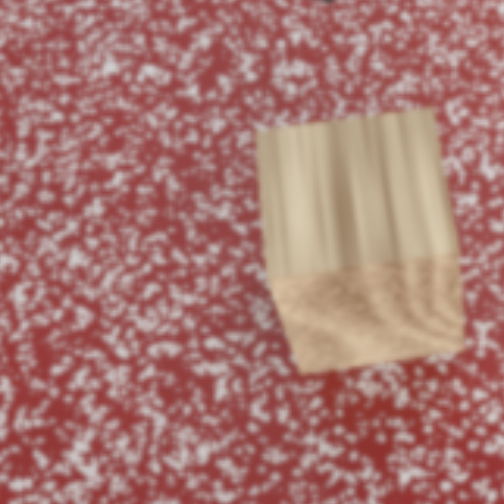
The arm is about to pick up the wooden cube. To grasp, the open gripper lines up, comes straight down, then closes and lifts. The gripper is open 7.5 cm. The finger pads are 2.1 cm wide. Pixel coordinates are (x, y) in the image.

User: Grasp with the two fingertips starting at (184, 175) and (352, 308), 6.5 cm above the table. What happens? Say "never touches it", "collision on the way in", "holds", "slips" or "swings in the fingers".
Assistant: never touches it
